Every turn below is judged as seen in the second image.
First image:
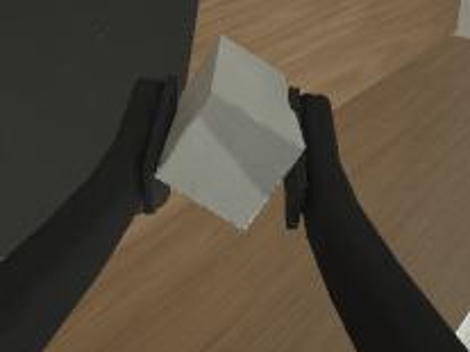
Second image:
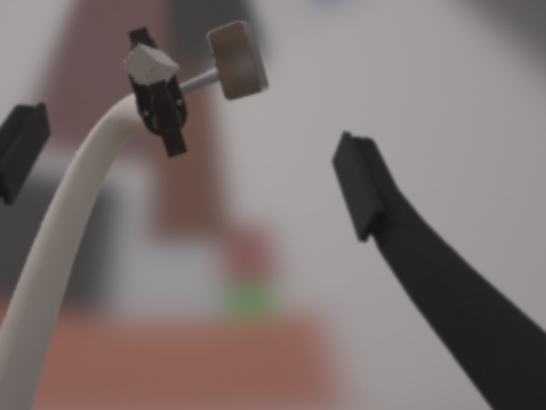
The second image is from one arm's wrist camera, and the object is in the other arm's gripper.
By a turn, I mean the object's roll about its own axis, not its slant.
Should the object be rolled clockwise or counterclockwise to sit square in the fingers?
Clockwise
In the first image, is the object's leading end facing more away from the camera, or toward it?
Away
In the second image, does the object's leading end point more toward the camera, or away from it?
Toward
